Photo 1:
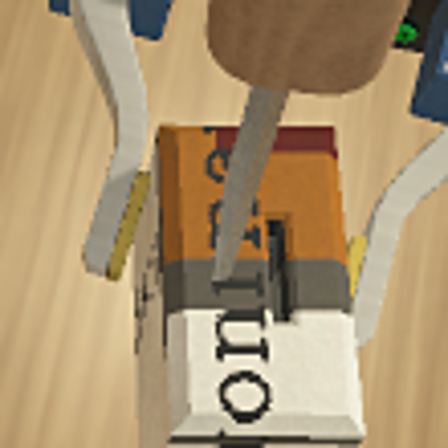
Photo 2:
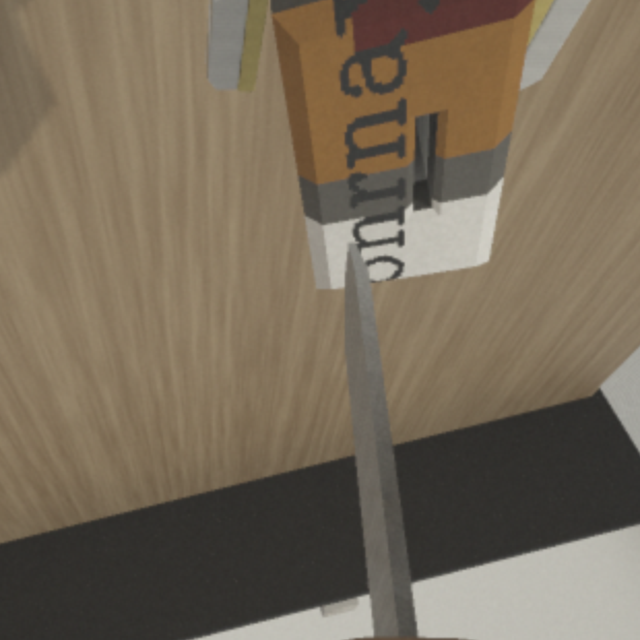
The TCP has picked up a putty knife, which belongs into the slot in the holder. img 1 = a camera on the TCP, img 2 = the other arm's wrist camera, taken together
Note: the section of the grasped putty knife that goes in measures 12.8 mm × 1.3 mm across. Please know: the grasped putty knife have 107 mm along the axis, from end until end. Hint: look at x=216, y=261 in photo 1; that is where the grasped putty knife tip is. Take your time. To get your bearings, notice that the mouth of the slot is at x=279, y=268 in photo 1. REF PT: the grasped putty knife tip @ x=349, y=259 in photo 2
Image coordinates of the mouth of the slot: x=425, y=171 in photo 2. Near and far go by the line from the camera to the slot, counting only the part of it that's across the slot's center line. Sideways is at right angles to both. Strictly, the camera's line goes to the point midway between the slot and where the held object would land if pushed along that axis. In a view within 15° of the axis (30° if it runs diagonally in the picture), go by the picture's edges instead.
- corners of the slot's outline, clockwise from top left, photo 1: x=266, y=216, x=284, y=217, x=293, y=321, x=274, y=321
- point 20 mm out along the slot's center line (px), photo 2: x=454, y=322
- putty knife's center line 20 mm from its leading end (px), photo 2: x=367, y=408
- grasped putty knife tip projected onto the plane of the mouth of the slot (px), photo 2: x=343, y=204
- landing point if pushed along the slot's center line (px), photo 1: x=206, y=288
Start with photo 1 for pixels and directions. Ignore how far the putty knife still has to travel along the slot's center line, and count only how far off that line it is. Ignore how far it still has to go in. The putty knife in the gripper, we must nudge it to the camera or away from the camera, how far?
Away from the camera, 6.2 mm.
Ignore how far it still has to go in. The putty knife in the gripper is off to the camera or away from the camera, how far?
To the camera, 6.2 mm.
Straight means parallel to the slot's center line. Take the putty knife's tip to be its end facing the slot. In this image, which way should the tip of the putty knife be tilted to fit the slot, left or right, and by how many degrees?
Left, 3 degrees
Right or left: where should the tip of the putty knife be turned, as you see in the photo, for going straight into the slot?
left
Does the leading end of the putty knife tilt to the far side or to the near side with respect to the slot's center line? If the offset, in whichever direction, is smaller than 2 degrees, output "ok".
near side
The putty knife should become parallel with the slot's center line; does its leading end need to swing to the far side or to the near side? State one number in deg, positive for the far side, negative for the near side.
5
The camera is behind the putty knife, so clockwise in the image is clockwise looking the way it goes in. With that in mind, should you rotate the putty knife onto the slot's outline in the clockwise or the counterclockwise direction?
Rotate it in the counterclockwise direction.
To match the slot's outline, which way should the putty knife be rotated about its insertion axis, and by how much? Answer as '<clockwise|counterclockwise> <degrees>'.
counterclockwise 8
